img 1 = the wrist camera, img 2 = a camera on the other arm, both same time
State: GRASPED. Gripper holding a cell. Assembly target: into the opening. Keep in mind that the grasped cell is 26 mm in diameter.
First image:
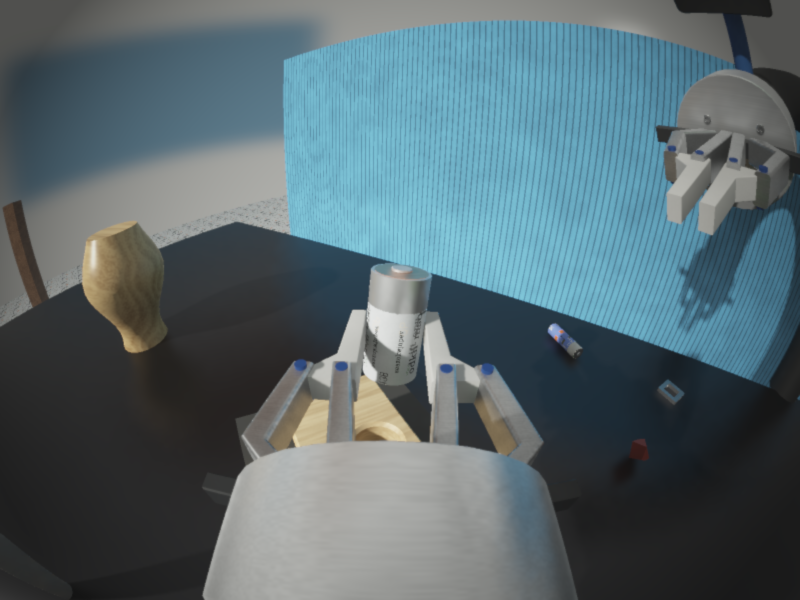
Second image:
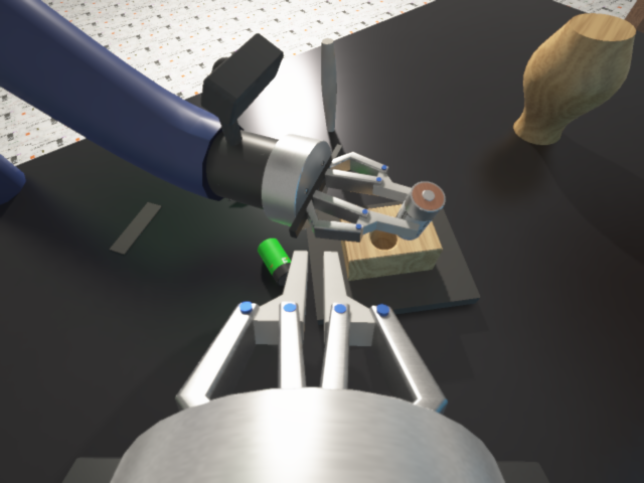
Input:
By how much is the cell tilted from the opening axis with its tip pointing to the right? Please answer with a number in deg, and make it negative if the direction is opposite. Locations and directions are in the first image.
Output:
-5
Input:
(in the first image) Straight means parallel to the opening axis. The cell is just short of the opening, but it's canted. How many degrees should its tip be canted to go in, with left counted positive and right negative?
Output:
-5°
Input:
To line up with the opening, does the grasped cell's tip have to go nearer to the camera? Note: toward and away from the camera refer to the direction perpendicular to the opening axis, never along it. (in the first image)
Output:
Yes
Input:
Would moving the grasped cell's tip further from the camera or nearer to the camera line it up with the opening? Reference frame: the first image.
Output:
Nearer
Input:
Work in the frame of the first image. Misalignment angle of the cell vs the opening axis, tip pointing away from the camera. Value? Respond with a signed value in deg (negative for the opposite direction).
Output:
-9
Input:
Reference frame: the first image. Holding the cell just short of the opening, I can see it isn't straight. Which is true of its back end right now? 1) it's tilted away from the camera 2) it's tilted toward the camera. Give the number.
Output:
1
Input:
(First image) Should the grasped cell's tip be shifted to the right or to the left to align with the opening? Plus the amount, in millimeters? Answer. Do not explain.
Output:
Left, 6.7 mm
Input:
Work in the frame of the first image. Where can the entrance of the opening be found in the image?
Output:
(377, 443)
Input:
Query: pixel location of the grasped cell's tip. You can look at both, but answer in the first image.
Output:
(389, 370)
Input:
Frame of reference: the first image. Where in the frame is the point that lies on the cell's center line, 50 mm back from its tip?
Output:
(401, 270)
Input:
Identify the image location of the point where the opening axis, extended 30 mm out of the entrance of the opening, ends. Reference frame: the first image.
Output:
(375, 405)
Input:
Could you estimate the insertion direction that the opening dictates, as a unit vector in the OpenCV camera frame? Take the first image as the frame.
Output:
[-0.03, 0.87, 0.49]
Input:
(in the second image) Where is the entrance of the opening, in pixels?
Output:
(384, 237)
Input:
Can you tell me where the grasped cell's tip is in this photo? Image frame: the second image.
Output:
(407, 227)
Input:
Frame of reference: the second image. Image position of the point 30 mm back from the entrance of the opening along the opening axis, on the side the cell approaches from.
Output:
(387, 219)
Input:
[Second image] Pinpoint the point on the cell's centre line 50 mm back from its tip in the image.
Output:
(428, 196)
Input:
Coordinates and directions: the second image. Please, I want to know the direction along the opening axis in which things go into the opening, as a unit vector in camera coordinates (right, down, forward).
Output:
[0.05, 0.54, 0.84]
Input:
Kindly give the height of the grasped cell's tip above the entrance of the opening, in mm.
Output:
35.5 mm
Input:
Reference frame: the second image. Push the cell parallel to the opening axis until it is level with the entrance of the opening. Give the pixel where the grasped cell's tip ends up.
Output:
(400, 248)
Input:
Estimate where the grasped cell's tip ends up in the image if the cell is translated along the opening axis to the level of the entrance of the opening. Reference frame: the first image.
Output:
(389, 417)
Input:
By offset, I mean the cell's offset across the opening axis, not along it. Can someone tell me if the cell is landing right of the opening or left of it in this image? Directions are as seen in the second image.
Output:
It's landing right of it.
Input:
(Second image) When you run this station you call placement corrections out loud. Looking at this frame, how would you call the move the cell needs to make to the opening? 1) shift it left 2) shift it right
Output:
1
